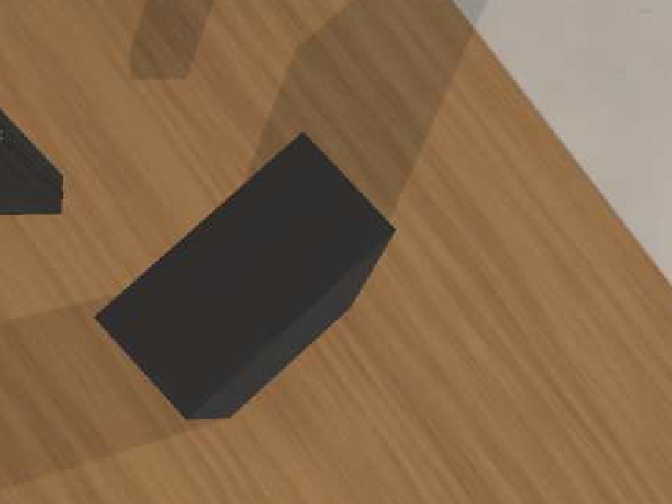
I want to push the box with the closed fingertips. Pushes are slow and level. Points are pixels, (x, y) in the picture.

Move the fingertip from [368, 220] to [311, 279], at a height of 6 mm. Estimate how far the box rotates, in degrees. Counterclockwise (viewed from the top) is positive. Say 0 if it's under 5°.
0
